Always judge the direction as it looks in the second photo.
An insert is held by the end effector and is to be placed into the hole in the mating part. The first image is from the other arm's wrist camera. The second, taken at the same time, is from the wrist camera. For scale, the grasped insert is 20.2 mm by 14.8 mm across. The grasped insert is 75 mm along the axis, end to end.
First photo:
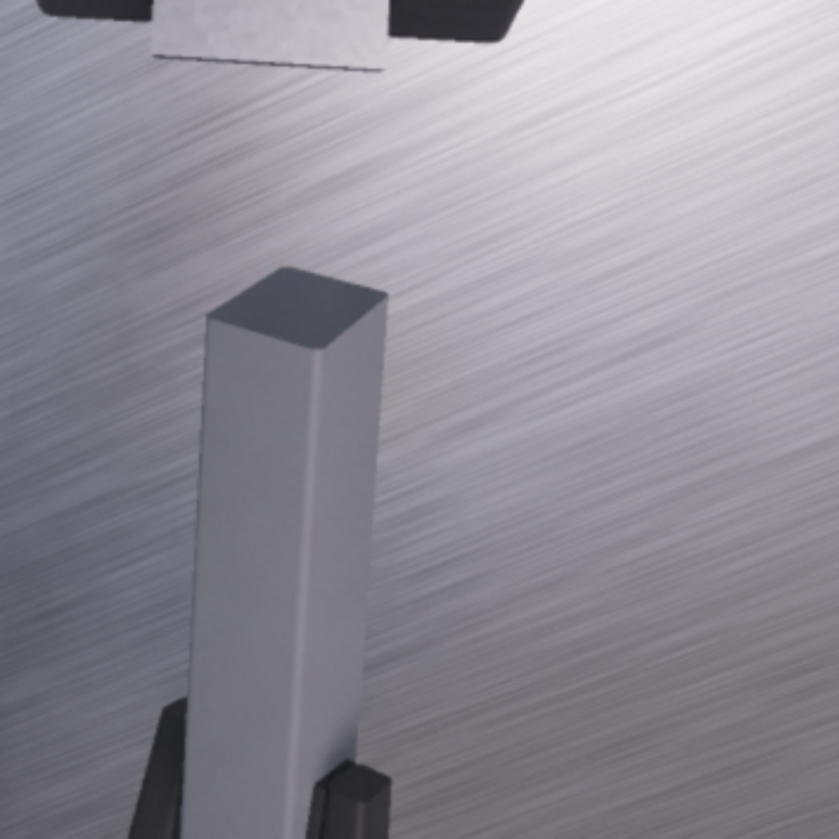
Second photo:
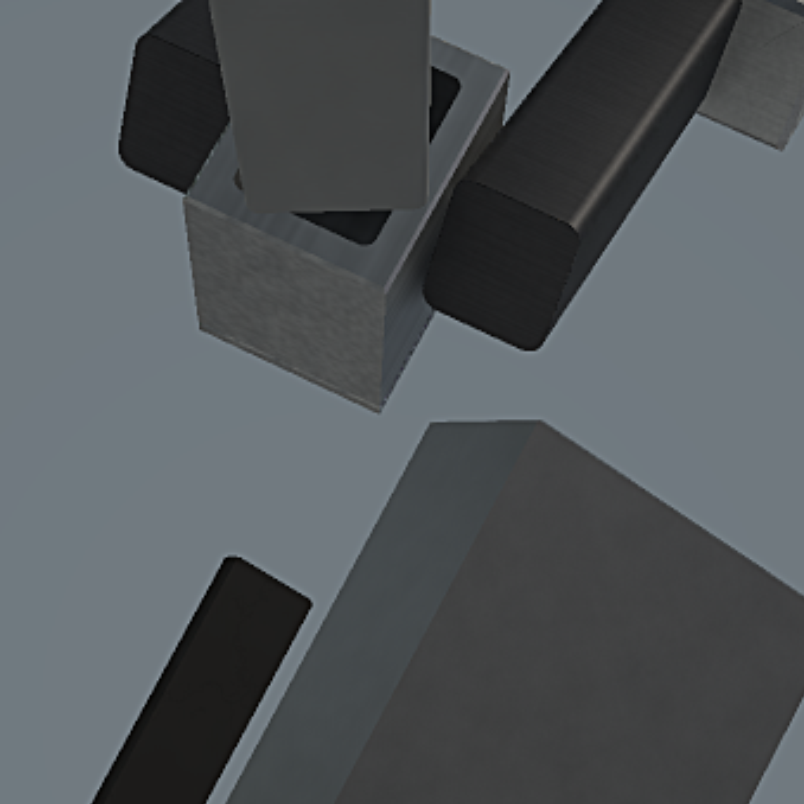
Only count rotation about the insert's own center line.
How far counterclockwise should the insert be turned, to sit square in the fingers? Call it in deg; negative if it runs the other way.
0
